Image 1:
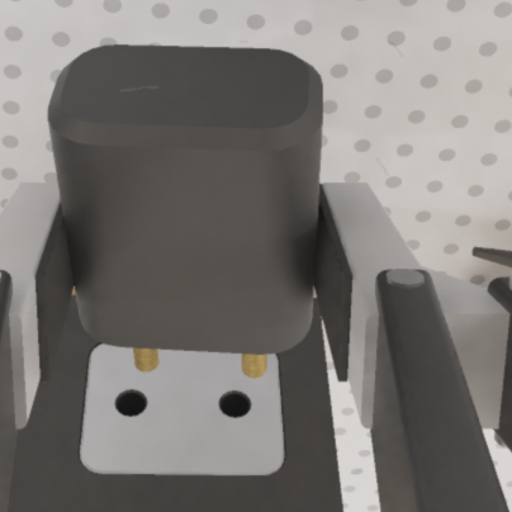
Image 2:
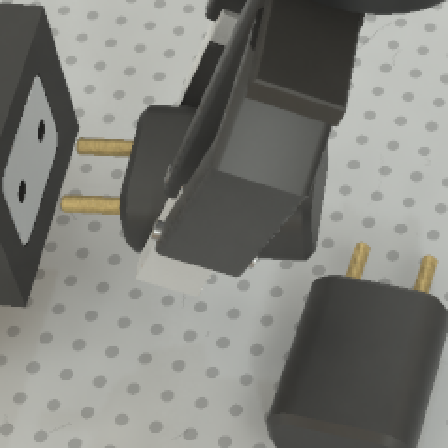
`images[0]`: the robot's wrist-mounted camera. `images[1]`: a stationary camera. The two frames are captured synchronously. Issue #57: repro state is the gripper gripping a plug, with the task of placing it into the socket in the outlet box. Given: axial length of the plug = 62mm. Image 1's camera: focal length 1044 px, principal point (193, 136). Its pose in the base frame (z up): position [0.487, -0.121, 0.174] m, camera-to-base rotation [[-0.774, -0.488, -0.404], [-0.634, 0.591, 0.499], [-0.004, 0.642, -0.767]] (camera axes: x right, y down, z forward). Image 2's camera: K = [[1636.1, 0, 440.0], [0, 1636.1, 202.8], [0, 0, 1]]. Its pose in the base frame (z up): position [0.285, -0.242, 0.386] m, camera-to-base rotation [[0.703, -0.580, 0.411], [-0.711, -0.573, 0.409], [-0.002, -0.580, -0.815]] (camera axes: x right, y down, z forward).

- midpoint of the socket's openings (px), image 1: (183, 403)
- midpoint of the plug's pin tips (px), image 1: (200, 366)
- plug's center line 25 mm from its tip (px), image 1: (195, 269)
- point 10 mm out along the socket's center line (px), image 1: (183, 369)
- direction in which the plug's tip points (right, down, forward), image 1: [0.04, 0.77, 0.64]
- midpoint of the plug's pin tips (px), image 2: (70, 174)
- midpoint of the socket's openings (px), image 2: (31, 160)
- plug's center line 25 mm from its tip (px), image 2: (170, 179)
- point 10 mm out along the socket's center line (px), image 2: (71, 164)
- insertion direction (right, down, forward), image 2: [-0.99, -0.09, 0.06]
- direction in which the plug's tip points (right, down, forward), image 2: [-1.00, -0.05, 0.03]
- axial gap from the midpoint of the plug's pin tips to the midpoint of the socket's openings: 10.5 mm
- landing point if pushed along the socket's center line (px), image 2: (29, 170)
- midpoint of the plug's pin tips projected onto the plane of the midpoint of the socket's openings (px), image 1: (199, 402)

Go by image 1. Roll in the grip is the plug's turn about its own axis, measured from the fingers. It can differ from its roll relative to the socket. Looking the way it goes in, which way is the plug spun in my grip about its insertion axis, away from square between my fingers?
Clockwise

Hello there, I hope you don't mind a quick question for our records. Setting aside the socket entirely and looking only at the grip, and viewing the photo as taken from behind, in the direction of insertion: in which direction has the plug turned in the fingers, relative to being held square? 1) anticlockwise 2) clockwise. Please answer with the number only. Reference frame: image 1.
2

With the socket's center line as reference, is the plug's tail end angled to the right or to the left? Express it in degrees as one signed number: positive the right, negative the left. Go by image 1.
-3

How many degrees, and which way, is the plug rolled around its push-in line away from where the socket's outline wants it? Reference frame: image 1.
5° clockwise.

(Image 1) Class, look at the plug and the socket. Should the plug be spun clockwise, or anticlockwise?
anticlockwise

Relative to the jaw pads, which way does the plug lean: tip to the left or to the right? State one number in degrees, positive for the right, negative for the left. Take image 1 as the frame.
+2

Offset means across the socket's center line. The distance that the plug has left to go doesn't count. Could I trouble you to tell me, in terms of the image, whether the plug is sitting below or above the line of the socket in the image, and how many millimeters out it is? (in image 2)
Below, 2.5 mm

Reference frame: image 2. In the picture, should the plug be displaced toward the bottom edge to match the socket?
No

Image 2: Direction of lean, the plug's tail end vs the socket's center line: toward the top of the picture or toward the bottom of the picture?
up

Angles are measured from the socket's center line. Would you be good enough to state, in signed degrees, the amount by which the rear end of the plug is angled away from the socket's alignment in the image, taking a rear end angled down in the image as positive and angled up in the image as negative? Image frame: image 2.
-2°
